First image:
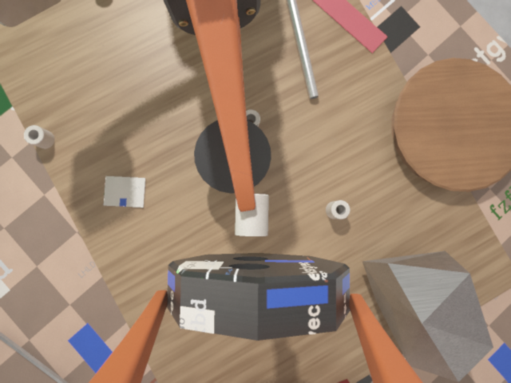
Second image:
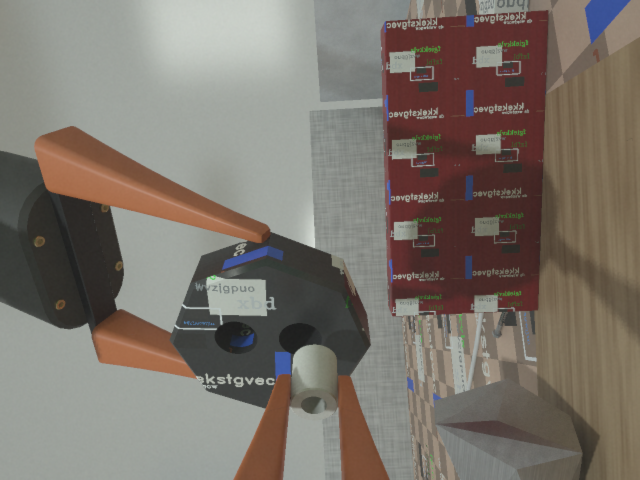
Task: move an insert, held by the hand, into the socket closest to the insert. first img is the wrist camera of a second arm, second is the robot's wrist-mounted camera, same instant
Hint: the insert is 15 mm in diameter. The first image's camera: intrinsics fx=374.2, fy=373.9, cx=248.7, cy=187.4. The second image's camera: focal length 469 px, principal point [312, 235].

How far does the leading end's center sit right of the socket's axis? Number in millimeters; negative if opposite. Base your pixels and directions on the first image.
0

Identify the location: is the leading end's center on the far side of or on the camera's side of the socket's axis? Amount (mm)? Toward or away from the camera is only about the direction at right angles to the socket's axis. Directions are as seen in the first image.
far side, 5 mm

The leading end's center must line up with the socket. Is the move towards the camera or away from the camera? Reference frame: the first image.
towards

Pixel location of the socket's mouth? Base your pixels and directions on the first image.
[250, 258]

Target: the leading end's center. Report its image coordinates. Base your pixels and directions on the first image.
[251, 235]

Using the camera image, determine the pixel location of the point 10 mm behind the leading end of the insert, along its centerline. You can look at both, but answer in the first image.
[251, 213]

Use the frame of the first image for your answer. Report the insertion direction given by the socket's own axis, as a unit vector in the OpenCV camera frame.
[-0.01, 1.00, -0.06]

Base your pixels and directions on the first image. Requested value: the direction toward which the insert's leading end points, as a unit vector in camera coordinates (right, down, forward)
[-0.02, 1.00, -0.06]

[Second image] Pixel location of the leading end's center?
[314, 360]

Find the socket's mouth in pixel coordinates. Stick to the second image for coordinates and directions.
[300, 339]

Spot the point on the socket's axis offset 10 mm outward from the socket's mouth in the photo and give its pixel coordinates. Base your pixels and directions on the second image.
[299, 360]

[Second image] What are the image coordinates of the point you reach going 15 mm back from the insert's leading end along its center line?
[314, 396]

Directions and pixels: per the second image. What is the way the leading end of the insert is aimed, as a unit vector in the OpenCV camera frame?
[0.02, -0.52, 0.86]

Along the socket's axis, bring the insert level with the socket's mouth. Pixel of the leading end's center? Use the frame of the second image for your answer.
[315, 340]

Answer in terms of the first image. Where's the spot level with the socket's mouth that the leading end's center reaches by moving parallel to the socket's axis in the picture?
[251, 257]

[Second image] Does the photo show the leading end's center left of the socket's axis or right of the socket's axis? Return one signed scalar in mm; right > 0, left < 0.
5
